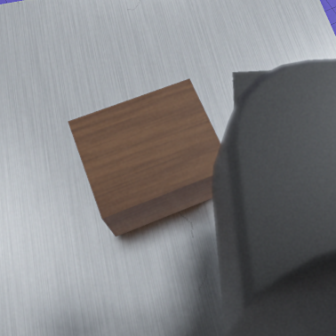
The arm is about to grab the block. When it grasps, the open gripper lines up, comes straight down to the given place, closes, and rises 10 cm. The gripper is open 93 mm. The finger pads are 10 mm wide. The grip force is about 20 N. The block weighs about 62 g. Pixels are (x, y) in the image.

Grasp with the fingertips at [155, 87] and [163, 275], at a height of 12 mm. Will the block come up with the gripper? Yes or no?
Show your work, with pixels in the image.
Way in: clear.
The fingers overlap it by 32 mm from their tips.
Width at the pads: 47 mm
Once gripped, the pads press on it about 15° from head-on.
Weight: about 62 g
Center of mass: [150, 161], 3 mm horizontally from the middle of where it's gripped
The pads can hold that.
Answer: Yes
